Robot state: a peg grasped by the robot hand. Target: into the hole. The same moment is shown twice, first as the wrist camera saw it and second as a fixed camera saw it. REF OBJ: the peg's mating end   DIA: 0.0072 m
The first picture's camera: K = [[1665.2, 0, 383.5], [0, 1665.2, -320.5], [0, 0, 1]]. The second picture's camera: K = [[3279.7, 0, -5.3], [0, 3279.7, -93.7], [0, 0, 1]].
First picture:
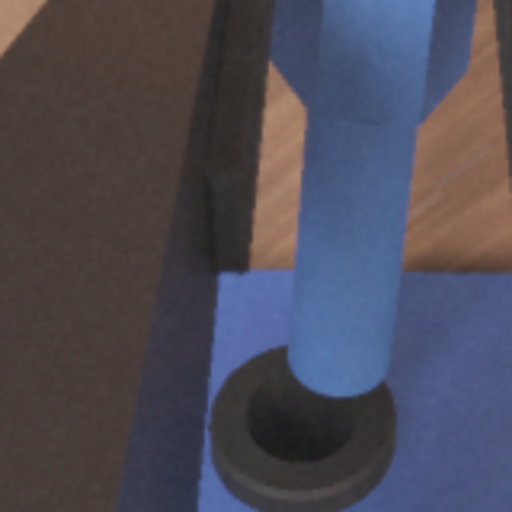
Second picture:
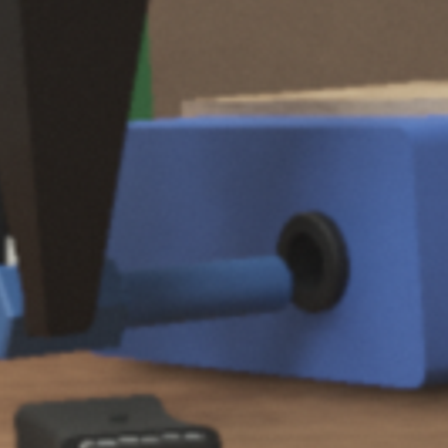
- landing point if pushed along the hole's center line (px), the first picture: (338, 384)
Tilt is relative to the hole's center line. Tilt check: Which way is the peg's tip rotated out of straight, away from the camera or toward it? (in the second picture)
The tip is rotated 4.7° toward the camera.
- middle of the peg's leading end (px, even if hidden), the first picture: (338, 364)
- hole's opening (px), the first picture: (302, 413)
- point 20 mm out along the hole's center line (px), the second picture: (178, 277)
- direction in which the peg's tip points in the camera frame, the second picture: [0.88, -0.04, 0.47]
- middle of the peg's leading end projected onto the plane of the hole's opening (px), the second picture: (294, 281)
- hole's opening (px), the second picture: (304, 262)
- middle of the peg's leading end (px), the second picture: (282, 283)
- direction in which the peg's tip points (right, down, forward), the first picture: [-0.08, 0.89, 0.44]
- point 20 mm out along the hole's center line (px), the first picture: (295, 192)
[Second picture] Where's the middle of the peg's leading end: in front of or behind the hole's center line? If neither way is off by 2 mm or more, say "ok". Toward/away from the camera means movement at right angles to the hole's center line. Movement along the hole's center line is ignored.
behind
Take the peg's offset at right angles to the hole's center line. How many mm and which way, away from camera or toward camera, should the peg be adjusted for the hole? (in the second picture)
2.6 mm toward the camera.
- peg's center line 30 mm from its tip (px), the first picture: (372, 18)
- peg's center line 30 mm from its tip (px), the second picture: (79, 304)
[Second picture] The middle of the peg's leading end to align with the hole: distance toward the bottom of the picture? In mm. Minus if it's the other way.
-2.3
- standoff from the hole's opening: 2.0 mm
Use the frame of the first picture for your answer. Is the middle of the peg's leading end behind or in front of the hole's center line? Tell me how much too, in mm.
behind, 2.3 mm
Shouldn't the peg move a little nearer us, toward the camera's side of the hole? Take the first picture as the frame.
Yes
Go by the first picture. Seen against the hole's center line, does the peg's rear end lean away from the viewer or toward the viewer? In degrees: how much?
toward, 0.4°
